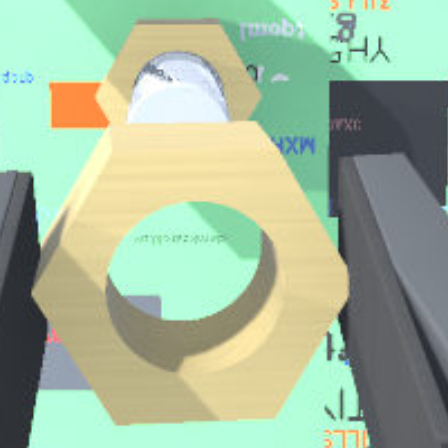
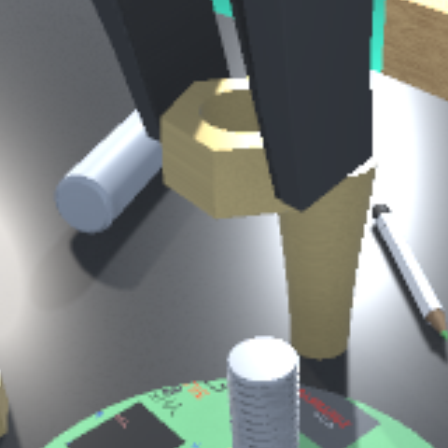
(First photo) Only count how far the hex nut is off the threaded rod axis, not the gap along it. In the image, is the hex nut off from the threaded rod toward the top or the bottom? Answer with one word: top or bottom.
bottom

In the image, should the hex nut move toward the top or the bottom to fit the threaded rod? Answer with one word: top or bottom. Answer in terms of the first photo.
top

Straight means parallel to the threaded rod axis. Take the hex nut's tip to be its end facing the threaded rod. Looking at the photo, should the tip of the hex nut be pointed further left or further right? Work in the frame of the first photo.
It should be pointed further right.
